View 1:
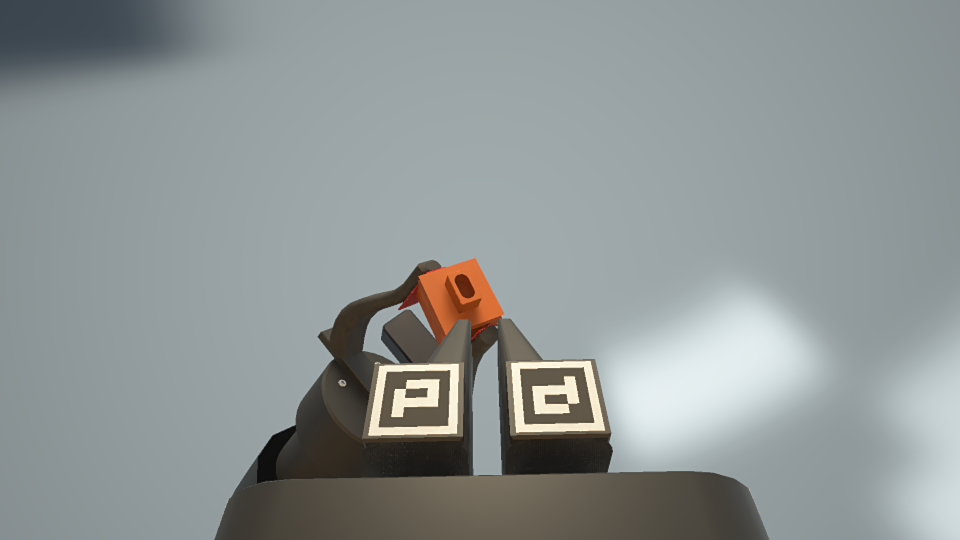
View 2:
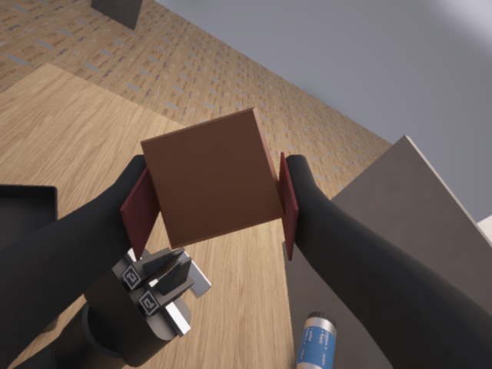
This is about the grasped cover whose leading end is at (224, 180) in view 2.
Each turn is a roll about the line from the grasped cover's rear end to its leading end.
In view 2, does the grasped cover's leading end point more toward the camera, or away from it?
away
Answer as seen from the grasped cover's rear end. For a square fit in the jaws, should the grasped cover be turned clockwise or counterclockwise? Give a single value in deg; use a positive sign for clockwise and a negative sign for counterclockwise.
16
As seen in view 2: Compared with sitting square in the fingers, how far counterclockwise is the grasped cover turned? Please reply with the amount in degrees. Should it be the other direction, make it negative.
16
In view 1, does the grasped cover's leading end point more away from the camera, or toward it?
toward
